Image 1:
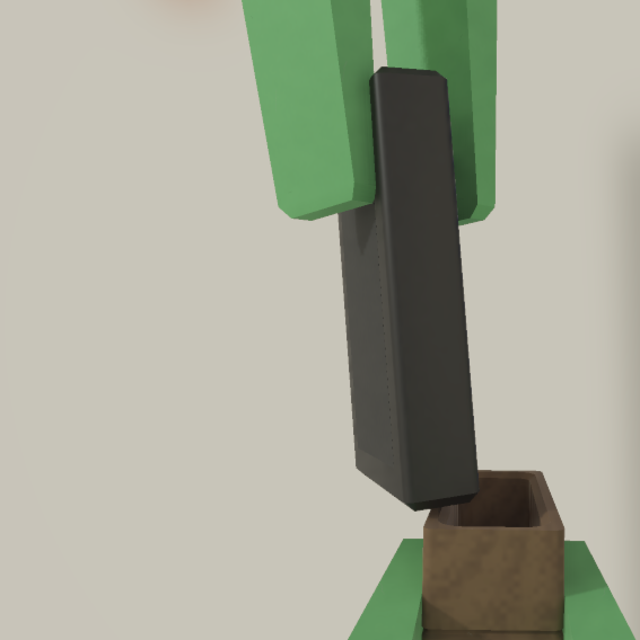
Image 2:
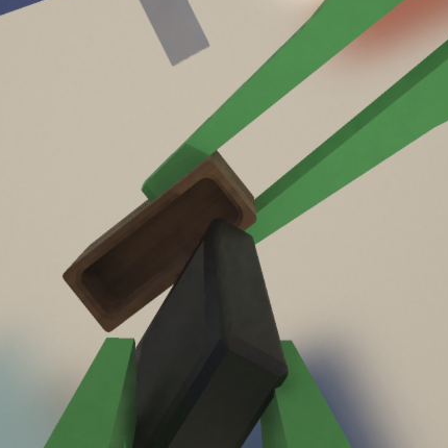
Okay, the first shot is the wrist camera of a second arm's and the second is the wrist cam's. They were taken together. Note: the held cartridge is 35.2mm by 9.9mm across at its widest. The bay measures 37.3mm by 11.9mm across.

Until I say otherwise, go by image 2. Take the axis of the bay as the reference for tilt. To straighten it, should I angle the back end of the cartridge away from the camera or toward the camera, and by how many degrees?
Toward the camera, 3 degrees

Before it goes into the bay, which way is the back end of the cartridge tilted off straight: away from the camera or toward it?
The back end is tilted 3° away from the camera.

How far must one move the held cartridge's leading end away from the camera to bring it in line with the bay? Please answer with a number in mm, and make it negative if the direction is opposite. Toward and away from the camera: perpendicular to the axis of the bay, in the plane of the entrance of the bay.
-6.5

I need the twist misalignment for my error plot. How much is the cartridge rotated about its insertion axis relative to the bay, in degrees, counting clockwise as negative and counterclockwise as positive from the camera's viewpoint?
21°

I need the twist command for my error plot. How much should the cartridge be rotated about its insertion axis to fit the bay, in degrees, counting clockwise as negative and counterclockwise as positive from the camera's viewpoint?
-21°

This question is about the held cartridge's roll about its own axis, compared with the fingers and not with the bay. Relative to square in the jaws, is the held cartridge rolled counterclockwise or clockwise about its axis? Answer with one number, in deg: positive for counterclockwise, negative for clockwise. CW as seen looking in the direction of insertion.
-30

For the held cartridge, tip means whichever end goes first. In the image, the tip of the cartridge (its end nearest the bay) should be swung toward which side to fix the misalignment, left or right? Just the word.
right

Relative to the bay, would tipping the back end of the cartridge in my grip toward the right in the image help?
No

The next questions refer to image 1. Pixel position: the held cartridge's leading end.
(410, 486)

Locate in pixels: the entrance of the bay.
(494, 493)

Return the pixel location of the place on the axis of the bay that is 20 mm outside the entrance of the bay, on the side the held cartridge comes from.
(496, 356)

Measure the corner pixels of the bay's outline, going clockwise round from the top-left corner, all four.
(460, 472), (529, 472), (544, 525), (444, 524)

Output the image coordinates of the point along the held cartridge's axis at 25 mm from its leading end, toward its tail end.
(397, 316)

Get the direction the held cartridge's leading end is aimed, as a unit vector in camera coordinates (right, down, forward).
[0.08, 1.00, -0.04]

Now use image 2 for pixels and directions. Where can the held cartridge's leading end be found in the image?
(193, 293)

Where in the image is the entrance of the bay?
(157, 248)

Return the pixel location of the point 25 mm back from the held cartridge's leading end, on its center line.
(192, 350)

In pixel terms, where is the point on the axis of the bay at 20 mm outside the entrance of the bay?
(143, 276)

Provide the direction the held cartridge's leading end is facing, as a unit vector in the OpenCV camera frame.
[0.03, -0.15, 0.99]

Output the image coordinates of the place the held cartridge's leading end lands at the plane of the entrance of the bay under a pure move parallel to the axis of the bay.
(194, 292)

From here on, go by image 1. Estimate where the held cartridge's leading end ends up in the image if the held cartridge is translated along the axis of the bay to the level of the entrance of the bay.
(410, 493)

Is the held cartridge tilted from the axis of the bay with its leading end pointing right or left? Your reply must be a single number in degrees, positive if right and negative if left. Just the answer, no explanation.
5

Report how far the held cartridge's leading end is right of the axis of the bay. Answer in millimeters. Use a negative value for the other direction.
-12.3
